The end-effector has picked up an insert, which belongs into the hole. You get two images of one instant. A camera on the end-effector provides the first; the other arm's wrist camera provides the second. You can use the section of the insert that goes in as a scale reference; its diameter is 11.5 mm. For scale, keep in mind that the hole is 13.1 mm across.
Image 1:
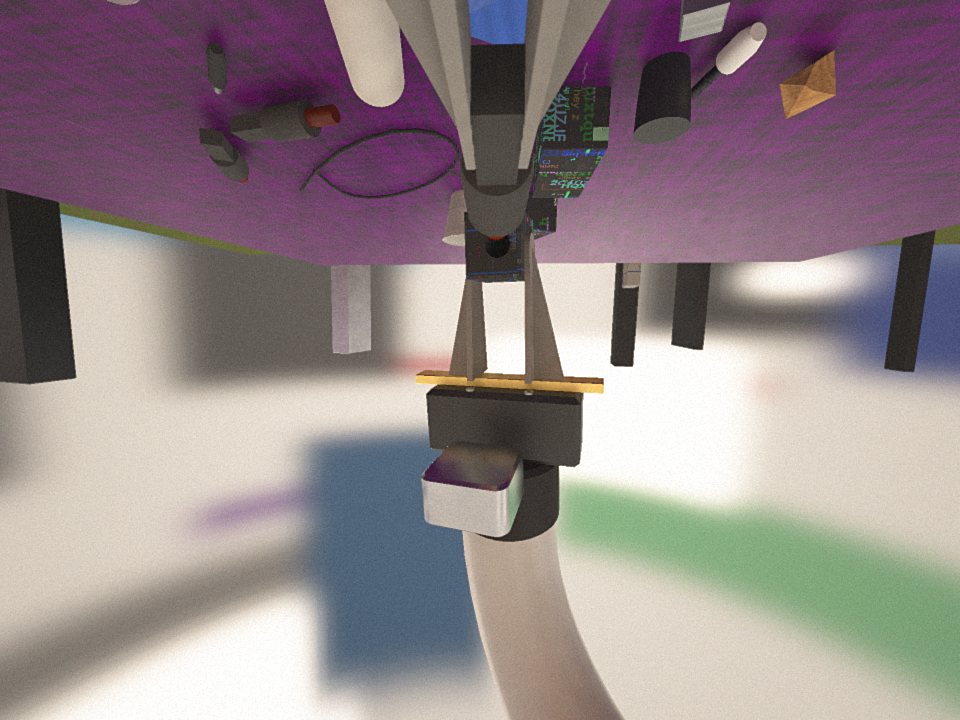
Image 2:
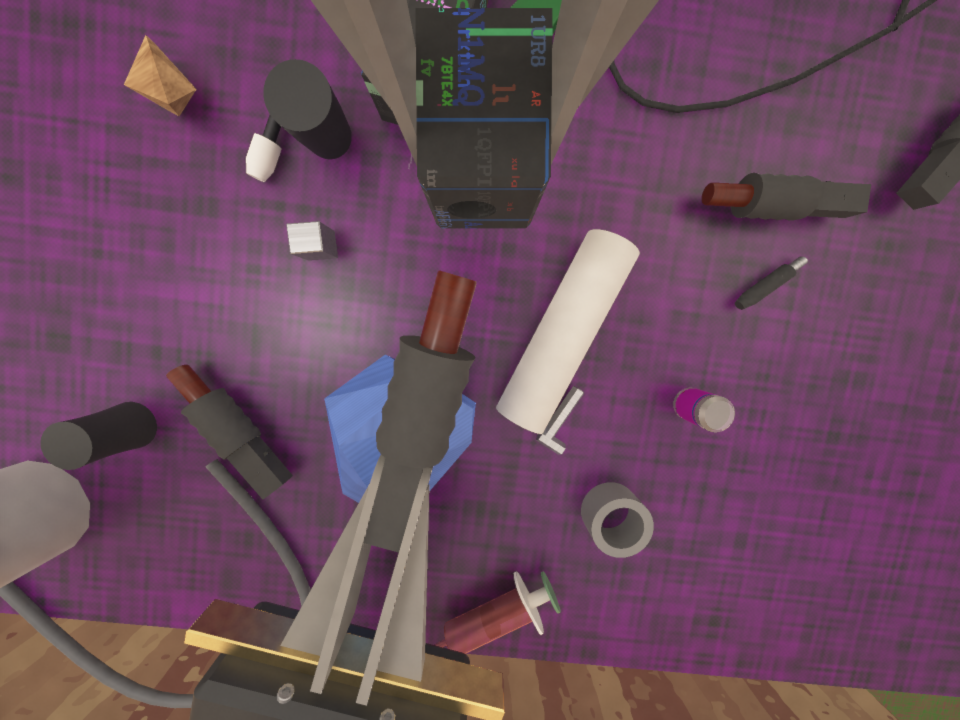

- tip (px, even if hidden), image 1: [495, 227]
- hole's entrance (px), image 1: [497, 244]
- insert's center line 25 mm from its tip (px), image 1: [496, 203]
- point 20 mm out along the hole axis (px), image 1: [485, 237]
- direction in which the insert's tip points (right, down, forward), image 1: [0.04, -0.01, 1.00]
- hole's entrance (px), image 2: [471, 210]
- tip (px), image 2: [457, 275]
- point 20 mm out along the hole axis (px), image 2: [471, 285]
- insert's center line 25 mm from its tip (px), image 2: [435, 358]
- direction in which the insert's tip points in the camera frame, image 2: [0.28, -0.94, -0.19]
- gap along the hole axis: 17 mm
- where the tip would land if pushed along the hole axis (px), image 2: [457, 216]
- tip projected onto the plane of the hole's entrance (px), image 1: [505, 233]

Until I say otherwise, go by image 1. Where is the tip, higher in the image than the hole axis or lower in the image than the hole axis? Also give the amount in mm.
higher, 5 mm

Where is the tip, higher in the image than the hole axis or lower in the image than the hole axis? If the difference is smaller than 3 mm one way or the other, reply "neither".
higher

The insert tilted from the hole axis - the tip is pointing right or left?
left

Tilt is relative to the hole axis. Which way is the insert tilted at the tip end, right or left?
Left

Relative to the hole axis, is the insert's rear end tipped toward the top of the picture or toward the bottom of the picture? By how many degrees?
up, 8.3°

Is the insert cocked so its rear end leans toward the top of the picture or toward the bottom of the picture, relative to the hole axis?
up

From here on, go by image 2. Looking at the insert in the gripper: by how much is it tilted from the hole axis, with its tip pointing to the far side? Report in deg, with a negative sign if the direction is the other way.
-9.1
